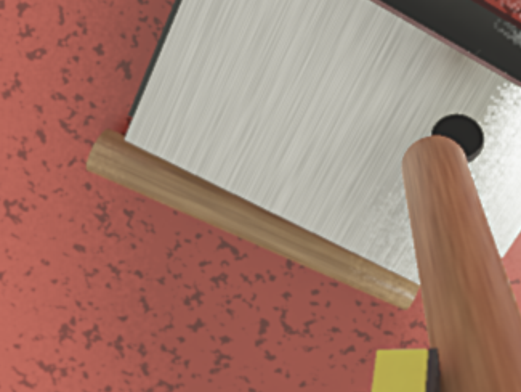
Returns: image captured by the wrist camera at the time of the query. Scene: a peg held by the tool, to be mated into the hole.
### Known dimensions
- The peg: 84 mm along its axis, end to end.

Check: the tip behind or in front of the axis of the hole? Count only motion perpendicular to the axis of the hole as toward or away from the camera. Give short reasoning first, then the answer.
Tip at [434, 166], hole at [457, 139]
Gap along the axis ≈ 34.0 mm
Pushed straight in, it lands at [445, 103]
Its miss has a component of 34.1 px toward the viewer
Scale that way ≈ 4.56 px/mm
Offset = 34.1 / 4.56 = 7.5 mm
=> in front
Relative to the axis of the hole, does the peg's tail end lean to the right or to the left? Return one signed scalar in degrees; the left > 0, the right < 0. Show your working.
Tip at [434, 166]
50 mm back along its center line: [473, 321]
If it were straight, that would be at [405, 329]
The difference has a component of 66.4 px to the right
At about 8.5 px/mm, that's 66.4 / 8.5 = 7.8 mm
Its tail end leans asin(7.8 / 50) = 9° that way, so its tip points to the left
=> -9
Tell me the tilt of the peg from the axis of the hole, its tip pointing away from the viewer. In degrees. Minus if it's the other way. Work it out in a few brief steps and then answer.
Tip at [434, 166]
50 mm back along its center line: [473, 321]
If it were straight, that would be at [405, 329]
The difference has a component of 14.1 px toward the viewer
At about 7.15 px/mm, that's 14.1 / 7.15 = 2.0 mm
Its tail end leans asin(2.0 / 50) = 2° that way, so its tip points away from the viewer
=> 2
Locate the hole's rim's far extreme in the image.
[453, 164]
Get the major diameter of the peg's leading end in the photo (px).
66 px
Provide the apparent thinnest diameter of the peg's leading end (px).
61 px
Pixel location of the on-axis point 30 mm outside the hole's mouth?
[450, 199]
